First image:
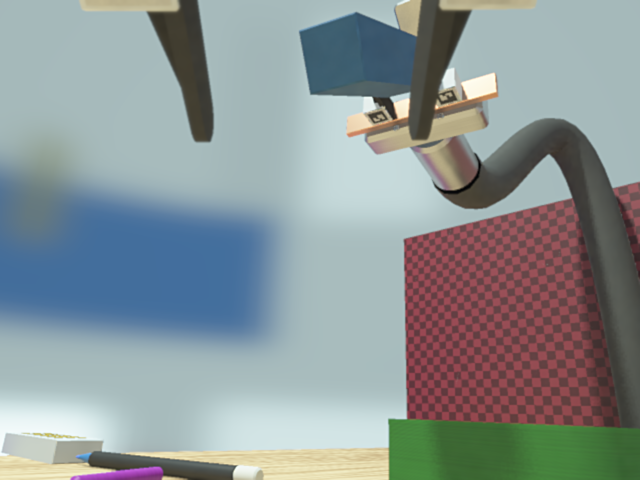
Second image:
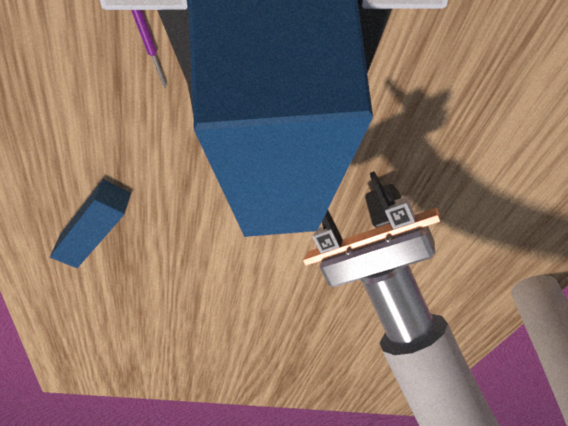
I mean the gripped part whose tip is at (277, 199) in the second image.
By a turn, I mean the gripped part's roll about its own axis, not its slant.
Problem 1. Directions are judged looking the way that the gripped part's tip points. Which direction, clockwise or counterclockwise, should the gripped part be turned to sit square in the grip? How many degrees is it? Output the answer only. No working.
4° clockwise
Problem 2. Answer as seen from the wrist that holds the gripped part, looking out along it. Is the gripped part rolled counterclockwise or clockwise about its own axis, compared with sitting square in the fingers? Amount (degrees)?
4° counterclockwise
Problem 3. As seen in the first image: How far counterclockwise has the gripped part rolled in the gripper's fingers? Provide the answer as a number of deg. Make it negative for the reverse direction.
-4
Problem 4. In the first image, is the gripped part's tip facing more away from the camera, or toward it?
toward
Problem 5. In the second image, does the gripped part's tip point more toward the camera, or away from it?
away
